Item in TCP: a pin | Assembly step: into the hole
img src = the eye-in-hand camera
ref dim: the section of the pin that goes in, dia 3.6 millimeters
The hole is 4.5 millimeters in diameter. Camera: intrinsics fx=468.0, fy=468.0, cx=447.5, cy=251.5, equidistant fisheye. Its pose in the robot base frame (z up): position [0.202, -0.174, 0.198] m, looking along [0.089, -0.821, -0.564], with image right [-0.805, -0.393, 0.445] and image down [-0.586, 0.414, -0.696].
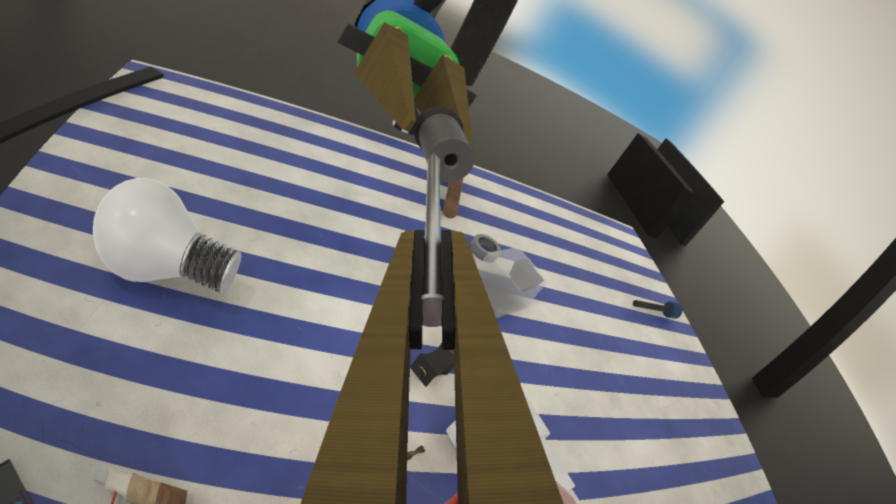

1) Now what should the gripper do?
Swing the pin's back end 8° right and 3° away from the camera, pivoting on its leading end. Shift the pin 4 mm right and 10 mm away from the camera. Then slide it straight in.
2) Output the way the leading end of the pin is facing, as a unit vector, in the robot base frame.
[0.44, -0.90, -0.04]
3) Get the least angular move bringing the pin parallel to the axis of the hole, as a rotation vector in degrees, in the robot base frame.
[4, 1, 8]
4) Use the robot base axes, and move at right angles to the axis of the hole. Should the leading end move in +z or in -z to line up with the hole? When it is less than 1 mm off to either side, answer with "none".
-z
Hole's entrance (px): (451, 161)
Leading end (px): (433, 153)
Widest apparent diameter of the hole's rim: 14 px
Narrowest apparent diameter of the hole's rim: 12 px
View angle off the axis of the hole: 28°
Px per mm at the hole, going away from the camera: 2.6
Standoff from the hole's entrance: 10 mm
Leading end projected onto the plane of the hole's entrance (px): (429, 140)
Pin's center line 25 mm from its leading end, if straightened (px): (447, 193)
